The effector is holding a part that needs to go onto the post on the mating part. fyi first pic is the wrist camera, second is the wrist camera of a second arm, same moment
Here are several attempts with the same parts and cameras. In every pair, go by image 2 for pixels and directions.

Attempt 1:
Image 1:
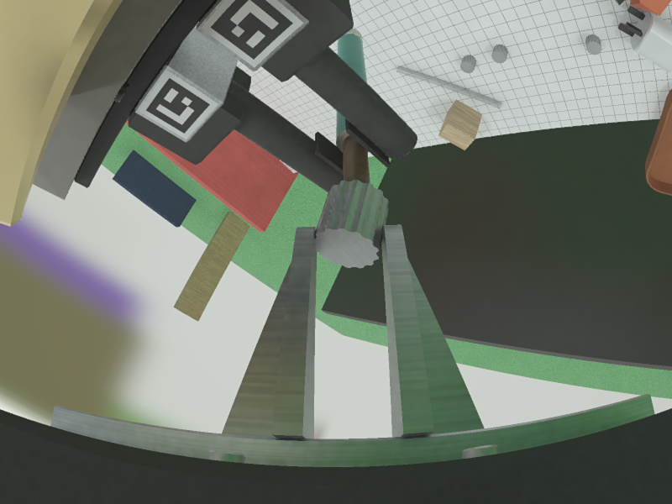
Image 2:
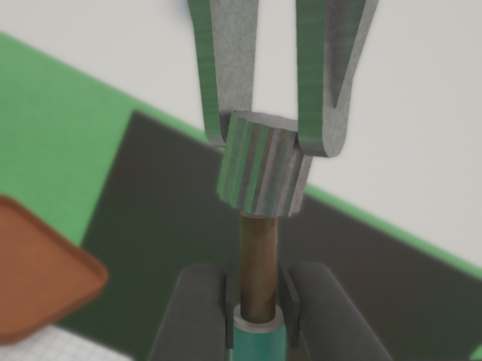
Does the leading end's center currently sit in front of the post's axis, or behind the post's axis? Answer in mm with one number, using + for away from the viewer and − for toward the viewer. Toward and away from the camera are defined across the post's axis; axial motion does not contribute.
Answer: +0.1
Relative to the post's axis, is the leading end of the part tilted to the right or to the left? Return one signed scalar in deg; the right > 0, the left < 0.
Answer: -12
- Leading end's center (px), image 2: (258, 198)
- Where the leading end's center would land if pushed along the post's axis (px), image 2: (258, 212)
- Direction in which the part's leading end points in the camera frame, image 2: [-0.19, 0.93, 0.32]
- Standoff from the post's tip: 2.9 mm

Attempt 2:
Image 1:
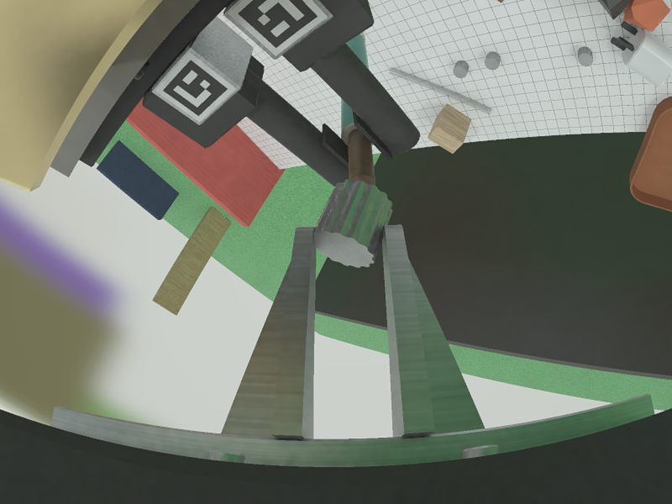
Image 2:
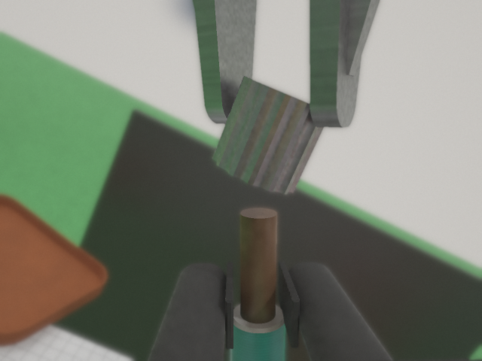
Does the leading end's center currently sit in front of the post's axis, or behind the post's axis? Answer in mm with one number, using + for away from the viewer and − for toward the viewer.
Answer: -2.1
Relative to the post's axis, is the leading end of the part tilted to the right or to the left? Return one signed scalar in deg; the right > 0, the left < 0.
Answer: -22
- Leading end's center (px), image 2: (253, 173)
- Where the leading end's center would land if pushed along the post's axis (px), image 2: (253, 215)
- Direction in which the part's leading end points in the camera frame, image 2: [-0.37, 0.89, 0.27]
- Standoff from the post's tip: 8.3 mm

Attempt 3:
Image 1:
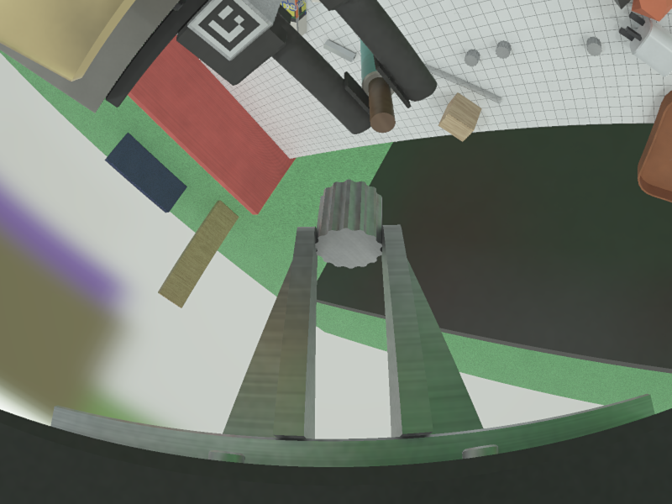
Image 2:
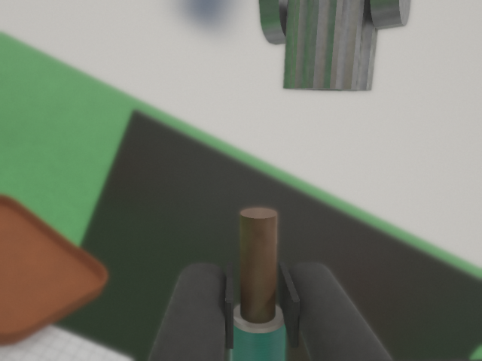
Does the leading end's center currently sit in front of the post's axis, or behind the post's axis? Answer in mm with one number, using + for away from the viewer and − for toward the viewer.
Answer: +3.9
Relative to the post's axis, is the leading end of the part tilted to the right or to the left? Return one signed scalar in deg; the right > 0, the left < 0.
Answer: -2
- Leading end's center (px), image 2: (325, 89)
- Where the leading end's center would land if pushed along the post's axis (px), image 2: (320, 209)
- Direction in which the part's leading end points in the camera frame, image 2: [-0.03, 0.97, 0.22]
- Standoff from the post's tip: 23.6 mm

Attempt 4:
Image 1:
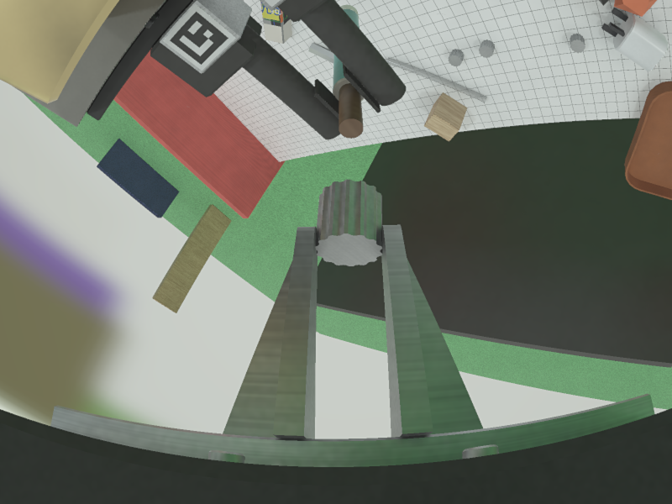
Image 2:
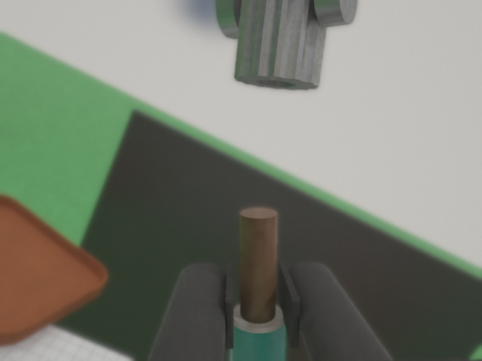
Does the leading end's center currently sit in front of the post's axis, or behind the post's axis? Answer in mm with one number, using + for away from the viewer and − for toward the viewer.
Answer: +3.8
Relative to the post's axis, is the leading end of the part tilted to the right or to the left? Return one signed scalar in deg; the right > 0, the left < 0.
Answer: -6
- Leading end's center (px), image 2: (275, 83)
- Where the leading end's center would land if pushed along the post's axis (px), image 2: (273, 207)
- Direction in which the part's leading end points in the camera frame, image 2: [-0.11, 0.99, 0.13]
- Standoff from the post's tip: 24.9 mm

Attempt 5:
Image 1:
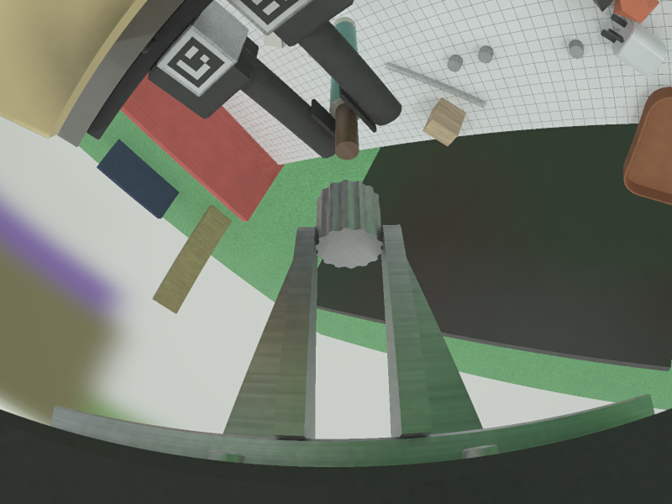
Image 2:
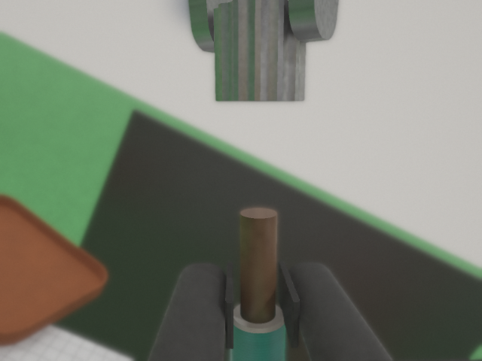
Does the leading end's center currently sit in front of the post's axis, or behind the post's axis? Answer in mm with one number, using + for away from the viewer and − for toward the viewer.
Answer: 0.0
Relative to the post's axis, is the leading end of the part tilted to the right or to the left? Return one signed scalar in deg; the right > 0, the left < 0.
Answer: 0
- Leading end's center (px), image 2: (259, 101)
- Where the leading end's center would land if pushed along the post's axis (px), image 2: (258, 212)
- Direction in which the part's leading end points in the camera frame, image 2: [0.00, 0.98, 0.20]
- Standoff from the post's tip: 21.5 mm

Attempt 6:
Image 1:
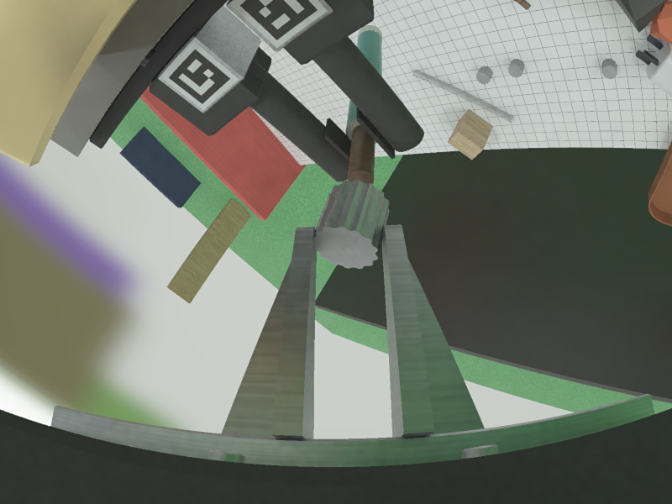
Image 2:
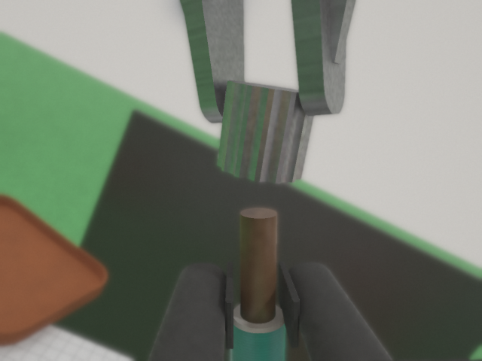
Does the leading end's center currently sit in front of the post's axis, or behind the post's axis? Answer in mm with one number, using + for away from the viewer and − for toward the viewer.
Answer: +0.1
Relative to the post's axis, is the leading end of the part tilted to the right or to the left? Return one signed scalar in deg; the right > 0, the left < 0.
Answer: -8
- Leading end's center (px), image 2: (259, 169)
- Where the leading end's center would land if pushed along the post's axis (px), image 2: (258, 212)
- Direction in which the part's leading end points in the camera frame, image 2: [-0.14, 0.94, 0.30]
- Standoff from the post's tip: 8.7 mm
